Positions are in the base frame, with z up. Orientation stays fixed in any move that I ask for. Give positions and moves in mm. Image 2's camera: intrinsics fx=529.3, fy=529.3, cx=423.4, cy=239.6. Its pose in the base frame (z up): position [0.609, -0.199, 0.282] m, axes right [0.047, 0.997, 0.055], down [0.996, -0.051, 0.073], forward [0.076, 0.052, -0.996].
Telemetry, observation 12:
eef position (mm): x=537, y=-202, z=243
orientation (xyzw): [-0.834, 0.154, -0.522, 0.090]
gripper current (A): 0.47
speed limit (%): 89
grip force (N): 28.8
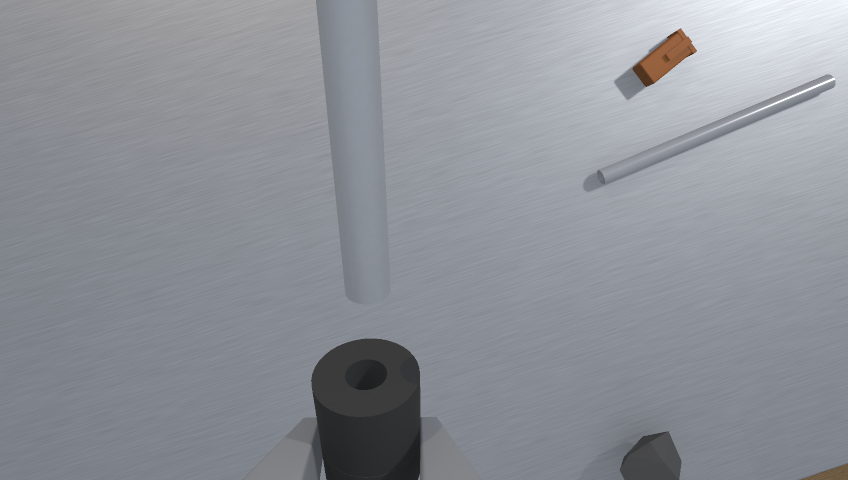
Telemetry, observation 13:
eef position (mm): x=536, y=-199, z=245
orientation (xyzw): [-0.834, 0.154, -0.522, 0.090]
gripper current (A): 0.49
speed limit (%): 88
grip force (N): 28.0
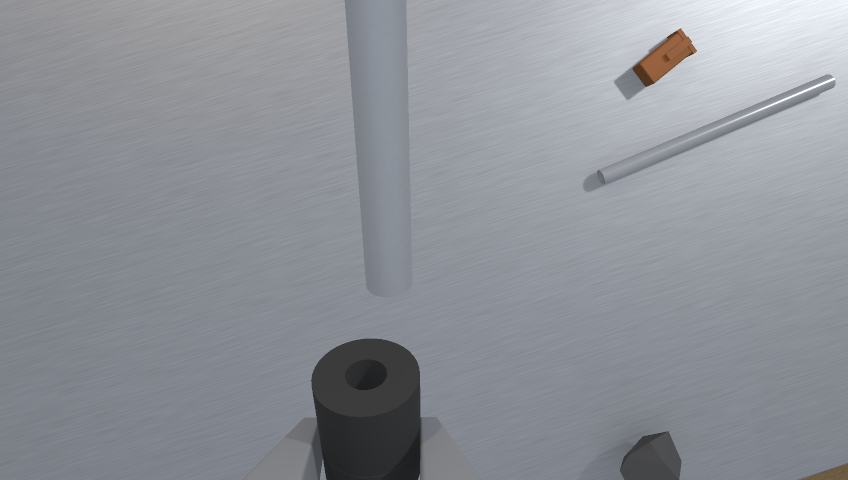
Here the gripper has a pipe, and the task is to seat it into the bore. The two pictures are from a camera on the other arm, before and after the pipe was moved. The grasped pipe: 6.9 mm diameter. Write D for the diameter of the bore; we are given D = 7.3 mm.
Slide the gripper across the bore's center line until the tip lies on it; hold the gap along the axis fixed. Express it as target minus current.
x=-1, y=-5, z=-2

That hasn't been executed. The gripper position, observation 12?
x=537, y=-202, z=243
